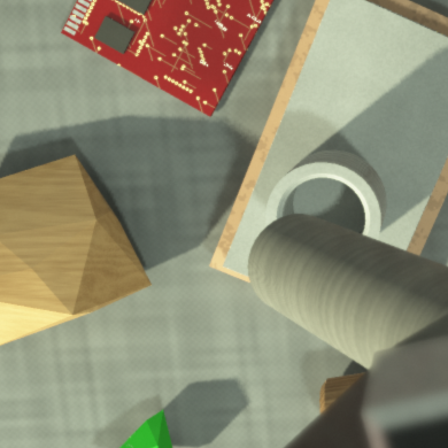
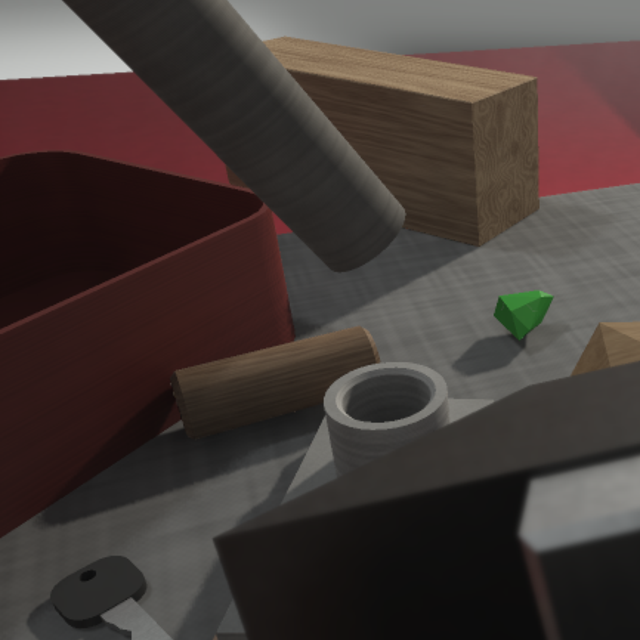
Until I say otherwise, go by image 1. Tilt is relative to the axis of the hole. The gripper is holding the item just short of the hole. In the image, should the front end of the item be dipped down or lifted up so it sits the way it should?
up
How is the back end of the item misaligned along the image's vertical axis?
Tilted up
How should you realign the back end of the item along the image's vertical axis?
Tilt it down
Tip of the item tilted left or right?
Left
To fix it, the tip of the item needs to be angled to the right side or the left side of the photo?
It needs to be angled to the right side.
